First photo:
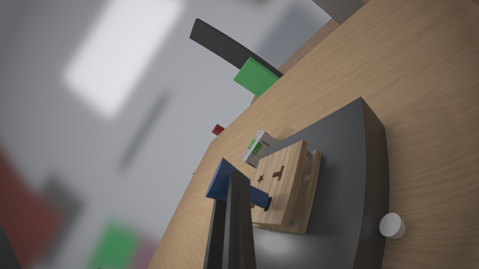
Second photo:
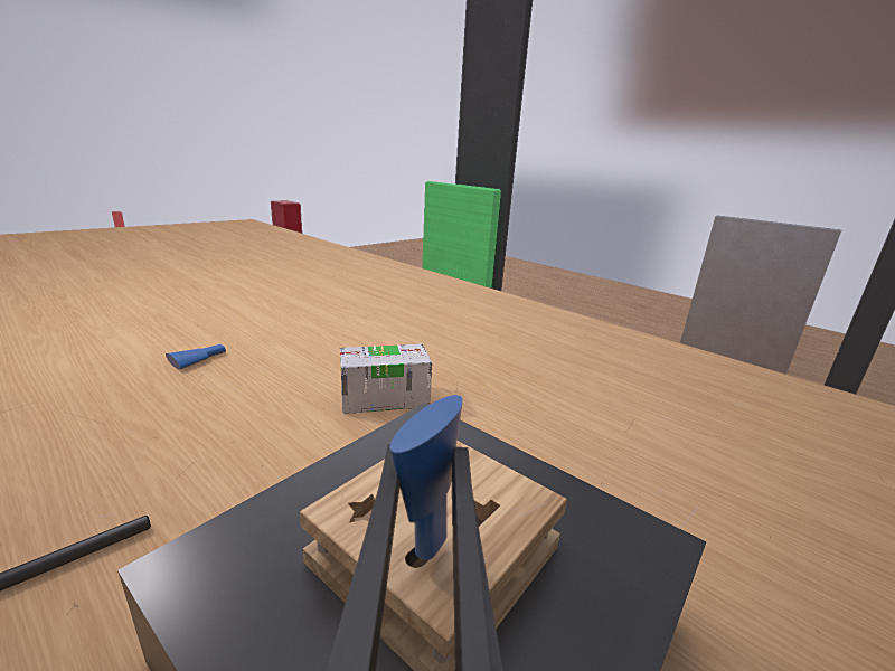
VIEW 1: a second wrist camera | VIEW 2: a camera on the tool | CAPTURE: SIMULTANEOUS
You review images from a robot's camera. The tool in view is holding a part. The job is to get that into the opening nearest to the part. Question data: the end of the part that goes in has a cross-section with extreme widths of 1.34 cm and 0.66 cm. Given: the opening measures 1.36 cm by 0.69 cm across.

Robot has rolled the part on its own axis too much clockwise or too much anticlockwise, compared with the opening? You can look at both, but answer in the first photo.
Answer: anticlockwise
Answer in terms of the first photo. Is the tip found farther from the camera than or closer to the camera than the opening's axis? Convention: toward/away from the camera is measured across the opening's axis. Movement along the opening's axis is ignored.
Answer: closer
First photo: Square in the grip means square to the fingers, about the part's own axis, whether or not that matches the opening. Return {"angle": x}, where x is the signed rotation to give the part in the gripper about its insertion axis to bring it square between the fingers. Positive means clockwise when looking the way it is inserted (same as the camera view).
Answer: {"angle": -29}
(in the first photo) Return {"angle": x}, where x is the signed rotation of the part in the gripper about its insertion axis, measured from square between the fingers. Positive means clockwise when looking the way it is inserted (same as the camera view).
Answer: {"angle": 29}
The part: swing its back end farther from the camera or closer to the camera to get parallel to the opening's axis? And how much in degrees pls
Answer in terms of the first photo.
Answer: closer, 4°
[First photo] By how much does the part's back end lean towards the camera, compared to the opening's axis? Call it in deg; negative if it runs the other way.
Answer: -4
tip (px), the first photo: (265, 201)
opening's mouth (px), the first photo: (268, 204)
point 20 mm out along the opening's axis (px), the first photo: (247, 194)
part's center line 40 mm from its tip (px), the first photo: (220, 179)
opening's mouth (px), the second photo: (423, 552)
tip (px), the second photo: (431, 545)
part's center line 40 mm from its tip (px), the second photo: (430, 435)
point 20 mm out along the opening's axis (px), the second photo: (425, 503)
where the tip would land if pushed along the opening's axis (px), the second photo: (430, 555)
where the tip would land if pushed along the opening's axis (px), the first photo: (270, 203)
